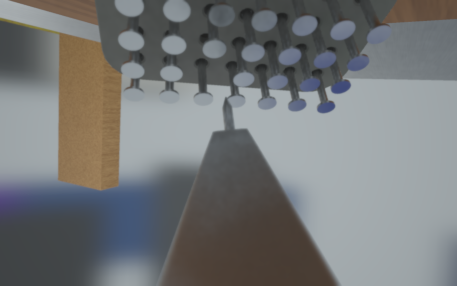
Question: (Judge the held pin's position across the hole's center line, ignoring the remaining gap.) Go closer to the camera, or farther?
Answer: Closer.
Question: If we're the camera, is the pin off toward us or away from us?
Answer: away from us
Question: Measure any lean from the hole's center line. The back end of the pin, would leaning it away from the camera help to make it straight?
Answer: Yes
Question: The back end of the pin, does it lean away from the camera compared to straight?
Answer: No
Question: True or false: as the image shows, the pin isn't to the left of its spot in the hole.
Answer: True
